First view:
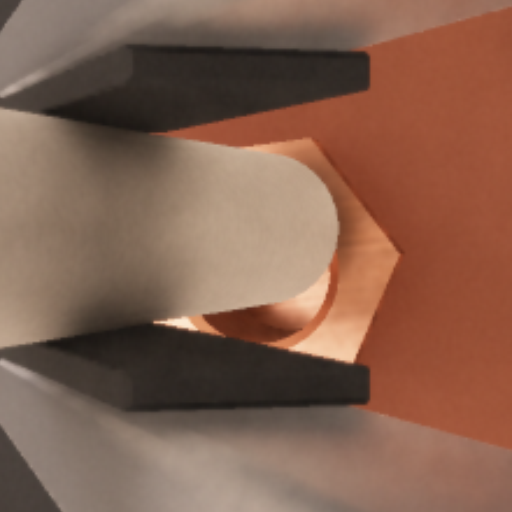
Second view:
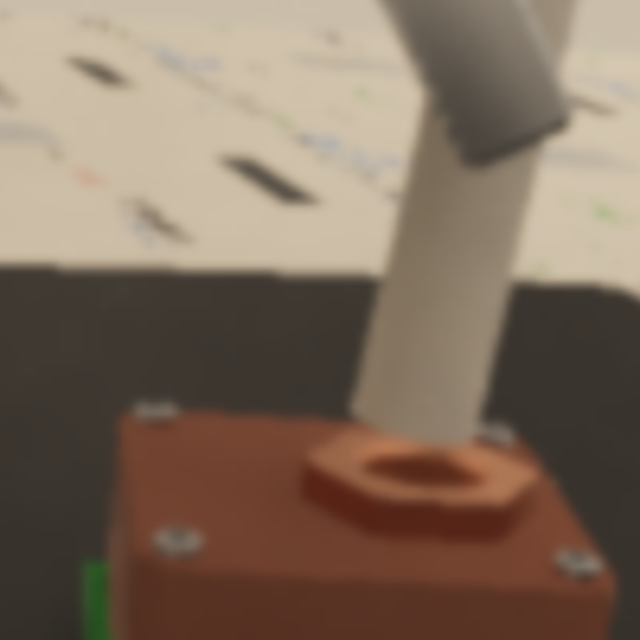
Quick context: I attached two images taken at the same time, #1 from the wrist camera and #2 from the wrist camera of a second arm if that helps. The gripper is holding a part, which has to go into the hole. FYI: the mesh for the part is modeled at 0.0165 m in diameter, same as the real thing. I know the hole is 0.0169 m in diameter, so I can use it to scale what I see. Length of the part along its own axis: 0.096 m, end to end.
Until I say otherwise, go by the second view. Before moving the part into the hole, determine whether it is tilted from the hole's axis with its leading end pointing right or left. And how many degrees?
6° left

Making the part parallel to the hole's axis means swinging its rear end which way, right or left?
left

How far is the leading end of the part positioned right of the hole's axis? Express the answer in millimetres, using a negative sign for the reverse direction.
-2

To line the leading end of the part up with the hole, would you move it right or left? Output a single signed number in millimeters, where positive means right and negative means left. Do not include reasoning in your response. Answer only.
+2

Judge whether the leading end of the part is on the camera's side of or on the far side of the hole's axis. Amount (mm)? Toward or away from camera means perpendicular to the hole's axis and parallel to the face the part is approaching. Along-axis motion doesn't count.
5 mm to the camera's side

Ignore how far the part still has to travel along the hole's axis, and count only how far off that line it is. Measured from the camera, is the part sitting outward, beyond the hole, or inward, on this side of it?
Inward
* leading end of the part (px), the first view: (263, 228)
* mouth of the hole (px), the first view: (254, 271)
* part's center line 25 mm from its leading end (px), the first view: (187, 228)
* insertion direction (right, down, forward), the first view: [0.31, -0.01, 0.95]
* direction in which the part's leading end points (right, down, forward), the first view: [0.41, 0.00, 0.91]
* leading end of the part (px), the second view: (413, 421)
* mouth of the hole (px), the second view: (423, 465)
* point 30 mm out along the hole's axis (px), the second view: (450, 251)
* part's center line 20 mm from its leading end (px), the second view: (446, 279)
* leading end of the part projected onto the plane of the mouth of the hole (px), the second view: (406, 475)
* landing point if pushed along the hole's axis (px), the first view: (276, 227)

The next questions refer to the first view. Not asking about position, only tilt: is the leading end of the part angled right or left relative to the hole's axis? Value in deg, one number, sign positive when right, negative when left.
+6

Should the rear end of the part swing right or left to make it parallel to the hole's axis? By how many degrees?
6° right

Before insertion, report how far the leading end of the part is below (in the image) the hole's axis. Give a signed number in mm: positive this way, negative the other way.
-5
